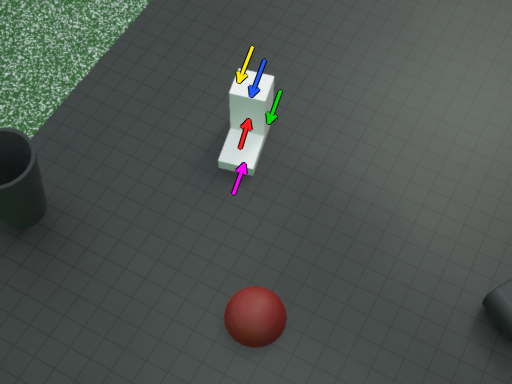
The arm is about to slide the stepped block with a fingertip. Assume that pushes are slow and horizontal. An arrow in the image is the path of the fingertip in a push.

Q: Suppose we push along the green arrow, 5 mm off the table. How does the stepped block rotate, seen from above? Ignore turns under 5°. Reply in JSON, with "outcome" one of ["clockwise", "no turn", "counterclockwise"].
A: {"outcome": "clockwise"}
